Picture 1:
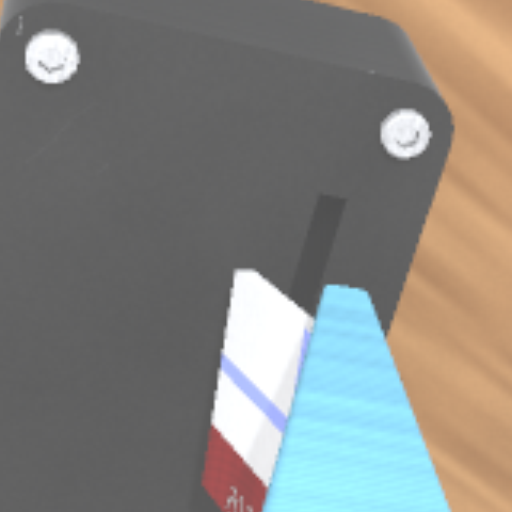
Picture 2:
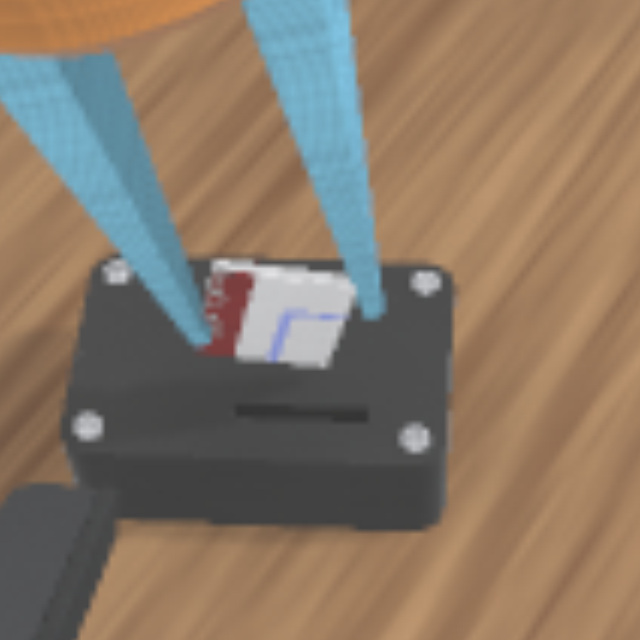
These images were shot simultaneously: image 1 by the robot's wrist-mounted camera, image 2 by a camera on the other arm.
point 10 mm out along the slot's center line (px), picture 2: [296, 379]

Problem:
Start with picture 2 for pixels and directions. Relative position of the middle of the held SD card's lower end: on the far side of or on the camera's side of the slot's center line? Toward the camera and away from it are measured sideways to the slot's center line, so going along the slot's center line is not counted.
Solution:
far side

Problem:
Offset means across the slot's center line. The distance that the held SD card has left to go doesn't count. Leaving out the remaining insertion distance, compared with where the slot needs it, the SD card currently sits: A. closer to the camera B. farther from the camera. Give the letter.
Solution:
B
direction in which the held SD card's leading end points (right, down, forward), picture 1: [-0.43, -0.24, 0.87]
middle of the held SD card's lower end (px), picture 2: [261, 355]
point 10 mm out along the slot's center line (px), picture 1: [313, 343]
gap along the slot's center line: 7.3 mm
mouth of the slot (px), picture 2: [300, 413]
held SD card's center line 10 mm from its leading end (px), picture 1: [260, 413]

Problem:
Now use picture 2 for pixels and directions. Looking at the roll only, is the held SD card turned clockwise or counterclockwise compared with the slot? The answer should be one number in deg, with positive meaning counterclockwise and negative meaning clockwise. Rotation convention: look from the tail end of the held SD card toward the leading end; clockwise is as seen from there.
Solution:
3

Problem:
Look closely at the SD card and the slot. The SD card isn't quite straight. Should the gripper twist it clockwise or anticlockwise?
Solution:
clockwise
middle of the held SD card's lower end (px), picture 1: [227, 378]
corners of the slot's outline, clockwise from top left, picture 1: [319, 193], [347, 199], [286, 394], [259, 389]
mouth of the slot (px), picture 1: [302, 296]
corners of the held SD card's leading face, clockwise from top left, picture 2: [195, 342], [326, 357], [326, 368], [194, 353]
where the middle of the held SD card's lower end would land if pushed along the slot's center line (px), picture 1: [222, 342]

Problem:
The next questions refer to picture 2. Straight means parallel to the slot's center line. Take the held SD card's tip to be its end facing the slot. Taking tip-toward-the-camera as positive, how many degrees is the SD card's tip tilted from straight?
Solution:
-15 degrees

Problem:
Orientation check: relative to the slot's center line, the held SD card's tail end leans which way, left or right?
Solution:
right

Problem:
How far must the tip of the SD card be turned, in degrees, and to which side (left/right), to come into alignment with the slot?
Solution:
11 degrees, right
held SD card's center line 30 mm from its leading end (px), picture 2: [284, 278]
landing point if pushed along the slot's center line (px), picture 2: [264, 380]
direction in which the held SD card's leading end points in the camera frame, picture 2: [-0.18, 0.31, 0.93]

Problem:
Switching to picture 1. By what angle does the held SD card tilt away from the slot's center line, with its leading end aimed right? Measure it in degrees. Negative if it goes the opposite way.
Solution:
-17

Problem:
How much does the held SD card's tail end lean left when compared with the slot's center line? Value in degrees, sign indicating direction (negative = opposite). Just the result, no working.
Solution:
-17
